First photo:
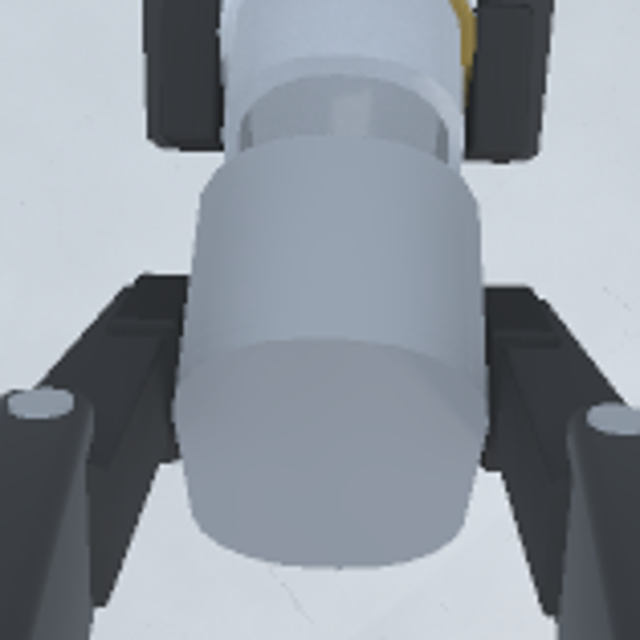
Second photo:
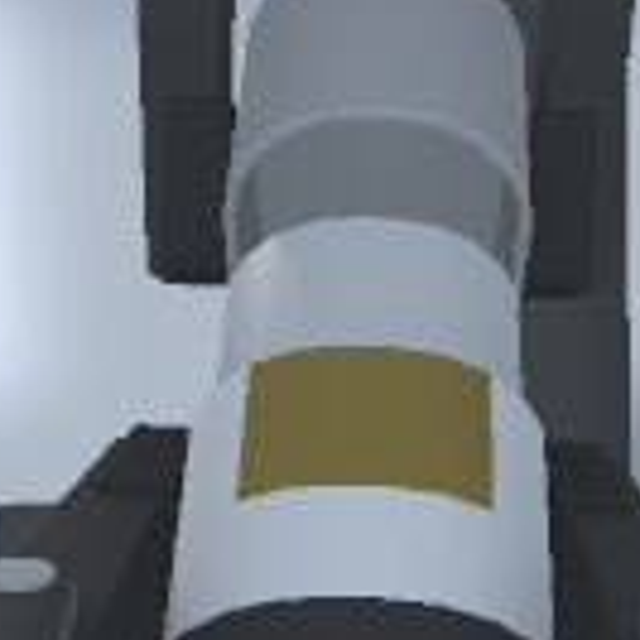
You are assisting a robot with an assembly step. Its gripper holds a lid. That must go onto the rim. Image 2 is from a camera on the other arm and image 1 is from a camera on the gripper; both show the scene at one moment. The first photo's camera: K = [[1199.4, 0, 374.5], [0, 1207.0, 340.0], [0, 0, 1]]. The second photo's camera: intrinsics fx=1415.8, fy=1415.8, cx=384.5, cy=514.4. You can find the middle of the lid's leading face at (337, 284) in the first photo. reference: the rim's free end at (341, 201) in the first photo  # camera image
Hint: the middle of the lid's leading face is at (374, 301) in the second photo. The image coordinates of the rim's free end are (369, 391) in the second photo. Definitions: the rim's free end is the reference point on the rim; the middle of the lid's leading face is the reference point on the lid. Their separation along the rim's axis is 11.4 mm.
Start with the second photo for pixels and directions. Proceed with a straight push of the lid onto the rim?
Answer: Yes. It's lined up and straight, so guide it straight on.
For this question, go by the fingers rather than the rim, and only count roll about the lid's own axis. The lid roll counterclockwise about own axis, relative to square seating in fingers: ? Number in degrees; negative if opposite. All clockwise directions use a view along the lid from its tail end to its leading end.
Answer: 0.0
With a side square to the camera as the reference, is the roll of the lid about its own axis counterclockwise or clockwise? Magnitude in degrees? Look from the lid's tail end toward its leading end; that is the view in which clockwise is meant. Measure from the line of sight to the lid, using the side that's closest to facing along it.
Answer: clockwise, 0.2 degrees
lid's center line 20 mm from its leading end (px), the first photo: (330, 449)
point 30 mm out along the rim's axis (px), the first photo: (333, 436)
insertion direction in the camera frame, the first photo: [0.01, -0.83, 0.56]
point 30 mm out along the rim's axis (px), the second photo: (377, 170)
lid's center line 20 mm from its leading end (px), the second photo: (380, 162)
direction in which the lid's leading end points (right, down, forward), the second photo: [-0.03, 0.82, -0.57]
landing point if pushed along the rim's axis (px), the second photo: (371, 391)
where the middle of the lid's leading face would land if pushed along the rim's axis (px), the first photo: (340, 201)
